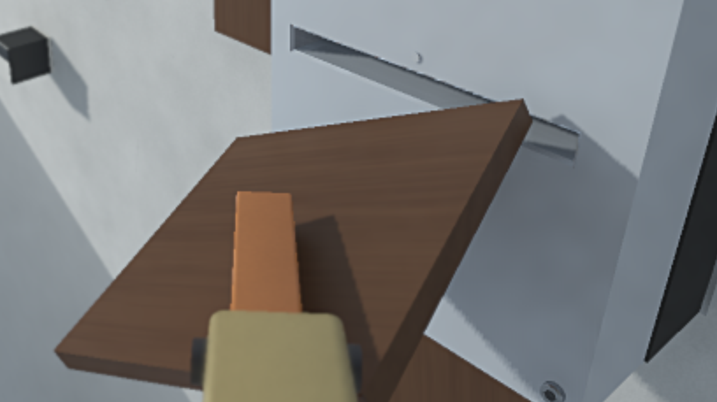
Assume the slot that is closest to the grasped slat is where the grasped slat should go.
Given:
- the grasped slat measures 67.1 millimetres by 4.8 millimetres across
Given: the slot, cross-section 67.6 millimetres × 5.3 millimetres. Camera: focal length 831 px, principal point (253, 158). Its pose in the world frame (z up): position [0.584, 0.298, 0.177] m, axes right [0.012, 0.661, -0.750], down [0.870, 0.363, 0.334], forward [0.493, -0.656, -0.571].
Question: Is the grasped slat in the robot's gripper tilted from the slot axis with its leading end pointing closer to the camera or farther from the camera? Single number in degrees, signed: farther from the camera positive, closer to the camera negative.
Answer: 5

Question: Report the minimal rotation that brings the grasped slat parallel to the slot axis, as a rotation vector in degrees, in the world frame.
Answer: [17, -14, 0]

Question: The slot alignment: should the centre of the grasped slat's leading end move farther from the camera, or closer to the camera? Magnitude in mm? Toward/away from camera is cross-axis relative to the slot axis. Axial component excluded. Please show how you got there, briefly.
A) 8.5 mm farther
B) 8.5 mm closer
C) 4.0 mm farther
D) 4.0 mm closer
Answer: Leading end at (365, 129), slot at (413, 86)
Gap along the axis ≈ 8.3 mm
Pushed straight in, it lands at (393, 116)
Its miss has a component of 31.5 px farther from the camera
Scale that way ≈ 3.71 px/mm
Offset = 31.5 / 3.71 = 8.5 mm
Final answer: B

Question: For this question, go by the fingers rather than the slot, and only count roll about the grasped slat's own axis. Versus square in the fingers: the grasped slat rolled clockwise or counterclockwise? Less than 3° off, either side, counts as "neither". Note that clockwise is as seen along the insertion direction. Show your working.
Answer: Across its leading end, its midline runs from (359, 120) to (370, 139)
Square in the fingers, that would run from (364, 120) to (365, 139)
So it's rolled about 26° counterclockwise
Final answer: counterclockwise

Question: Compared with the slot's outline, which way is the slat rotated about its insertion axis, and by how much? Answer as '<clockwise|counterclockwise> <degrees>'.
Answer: counterclockwise 22

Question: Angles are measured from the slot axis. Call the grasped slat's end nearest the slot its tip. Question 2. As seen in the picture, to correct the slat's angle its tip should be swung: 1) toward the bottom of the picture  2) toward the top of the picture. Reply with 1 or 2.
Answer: 1

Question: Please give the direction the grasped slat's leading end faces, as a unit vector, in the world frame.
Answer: [-0.23, -0.29, -0.93]

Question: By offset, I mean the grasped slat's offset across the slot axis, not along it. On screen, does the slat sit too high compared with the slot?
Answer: No
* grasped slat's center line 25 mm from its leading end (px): (304, 214)
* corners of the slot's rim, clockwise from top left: (292, 27), (577, 134), (571, 162), (291, 50)
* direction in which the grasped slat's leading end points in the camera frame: [0.51, -0.62, 0.60]
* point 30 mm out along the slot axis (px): (301, 135)
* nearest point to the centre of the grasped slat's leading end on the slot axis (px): (384, 98)
